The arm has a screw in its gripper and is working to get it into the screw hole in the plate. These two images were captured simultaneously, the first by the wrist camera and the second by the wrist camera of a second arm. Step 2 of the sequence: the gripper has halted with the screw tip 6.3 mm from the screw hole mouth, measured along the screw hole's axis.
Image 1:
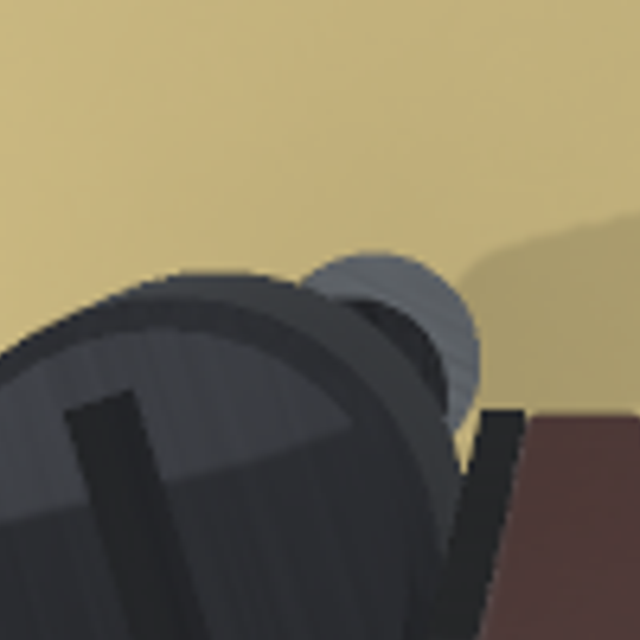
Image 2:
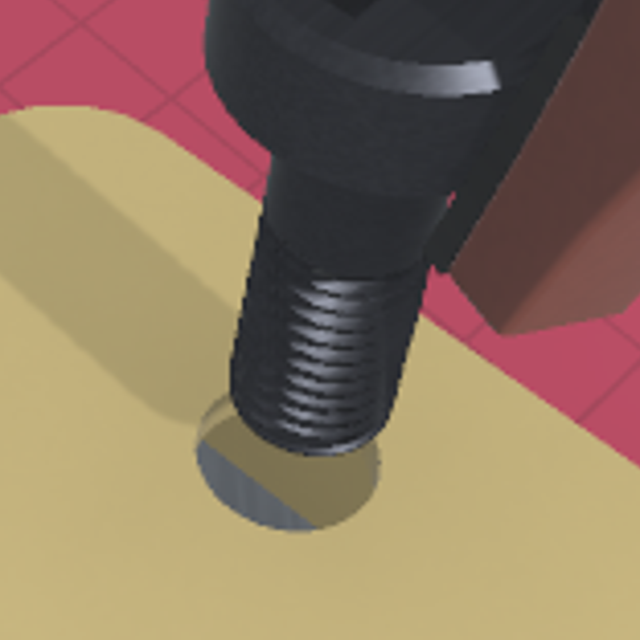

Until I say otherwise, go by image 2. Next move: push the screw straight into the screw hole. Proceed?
Yes. It's lined up and straight, so guide it straight in.
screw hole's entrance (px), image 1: (371, 363)
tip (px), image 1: (352, 395)
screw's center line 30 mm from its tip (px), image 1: (217, 526)
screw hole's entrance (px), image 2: (287, 453)
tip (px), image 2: (309, 393)
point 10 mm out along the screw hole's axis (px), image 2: (308, 361)
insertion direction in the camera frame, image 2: [0.05, 0.66, 0.75]
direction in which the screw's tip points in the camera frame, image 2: [0.05, 0.66, 0.75]
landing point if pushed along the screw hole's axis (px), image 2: (295, 449)
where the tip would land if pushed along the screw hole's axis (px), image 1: (372, 375)
